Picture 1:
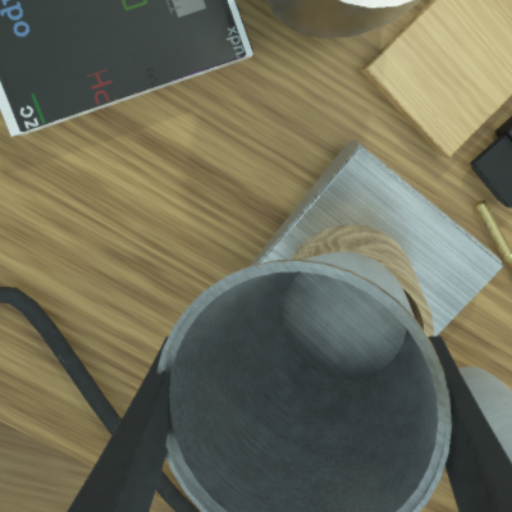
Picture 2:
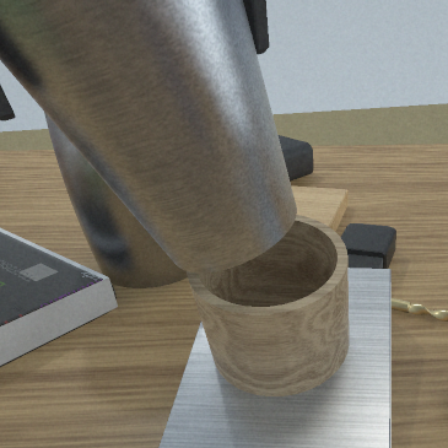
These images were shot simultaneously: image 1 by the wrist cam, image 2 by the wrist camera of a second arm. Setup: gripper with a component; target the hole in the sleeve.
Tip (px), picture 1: (344, 316)
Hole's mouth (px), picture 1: (357, 334)
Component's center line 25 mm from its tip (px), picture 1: (331, 341)
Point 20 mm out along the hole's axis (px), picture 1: (363, 367)
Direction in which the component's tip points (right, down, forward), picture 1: [0.19, -0.04, 0.98]
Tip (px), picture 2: (234, 229)
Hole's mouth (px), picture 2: (268, 258)
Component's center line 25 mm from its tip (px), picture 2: (193, 151)
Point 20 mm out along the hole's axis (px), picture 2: (258, 201)
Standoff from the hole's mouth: 7 mm
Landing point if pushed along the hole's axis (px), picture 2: (238, 248)
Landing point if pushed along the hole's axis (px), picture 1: (342, 306)
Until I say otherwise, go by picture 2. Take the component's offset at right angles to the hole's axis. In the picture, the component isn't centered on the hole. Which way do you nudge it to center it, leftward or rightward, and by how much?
Rightward, 8 mm
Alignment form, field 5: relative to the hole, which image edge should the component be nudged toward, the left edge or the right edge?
Right edge
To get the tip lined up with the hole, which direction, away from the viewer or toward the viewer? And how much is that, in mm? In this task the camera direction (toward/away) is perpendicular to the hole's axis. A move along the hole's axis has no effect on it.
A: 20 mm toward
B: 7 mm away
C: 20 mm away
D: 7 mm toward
D
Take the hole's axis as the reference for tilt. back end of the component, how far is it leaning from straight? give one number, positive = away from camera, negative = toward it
+6.1°
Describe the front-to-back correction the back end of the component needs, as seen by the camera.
Leaning toward the camera
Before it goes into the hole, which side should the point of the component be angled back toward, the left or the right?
It should be angled back toward the left.
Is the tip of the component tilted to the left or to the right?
The tip is tilted to the right.
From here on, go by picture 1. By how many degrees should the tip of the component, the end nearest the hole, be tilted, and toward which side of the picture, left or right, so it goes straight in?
9.2° to the left
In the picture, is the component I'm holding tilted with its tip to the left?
No
